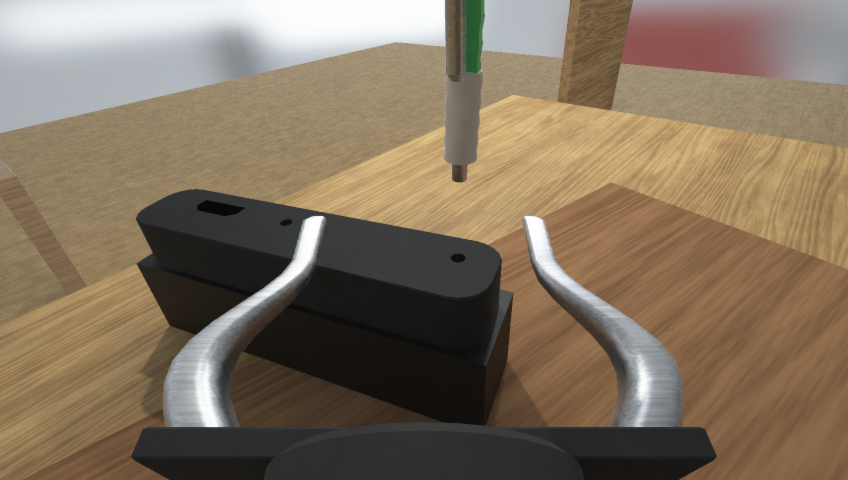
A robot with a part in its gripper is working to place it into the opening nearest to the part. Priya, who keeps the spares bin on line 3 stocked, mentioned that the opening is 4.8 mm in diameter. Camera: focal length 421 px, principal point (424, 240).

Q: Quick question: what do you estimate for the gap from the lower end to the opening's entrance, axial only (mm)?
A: 28
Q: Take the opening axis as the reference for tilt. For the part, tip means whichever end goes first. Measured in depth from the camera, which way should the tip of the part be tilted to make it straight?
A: Toward the camera
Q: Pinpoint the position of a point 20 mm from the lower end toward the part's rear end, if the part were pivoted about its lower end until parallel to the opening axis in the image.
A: (459, 113)
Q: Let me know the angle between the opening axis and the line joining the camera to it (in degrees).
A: 54
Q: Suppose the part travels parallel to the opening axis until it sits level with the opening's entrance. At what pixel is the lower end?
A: (459, 254)
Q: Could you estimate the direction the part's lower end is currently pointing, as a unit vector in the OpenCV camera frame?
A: [0.01, 0.78, 0.62]
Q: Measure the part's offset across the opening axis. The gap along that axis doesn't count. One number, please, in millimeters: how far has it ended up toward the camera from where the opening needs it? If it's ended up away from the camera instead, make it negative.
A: -2 mm
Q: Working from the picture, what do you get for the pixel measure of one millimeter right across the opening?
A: 3.0
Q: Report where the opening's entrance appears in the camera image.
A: (458, 257)
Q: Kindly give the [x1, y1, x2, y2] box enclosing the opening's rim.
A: [451, 253, 465, 262]
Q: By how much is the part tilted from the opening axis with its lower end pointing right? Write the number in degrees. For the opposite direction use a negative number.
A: -3
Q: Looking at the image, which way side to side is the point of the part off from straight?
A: Left
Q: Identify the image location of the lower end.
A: (459, 178)
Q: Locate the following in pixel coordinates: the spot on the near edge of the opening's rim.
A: (458, 262)
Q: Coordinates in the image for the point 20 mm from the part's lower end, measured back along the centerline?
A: (462, 115)
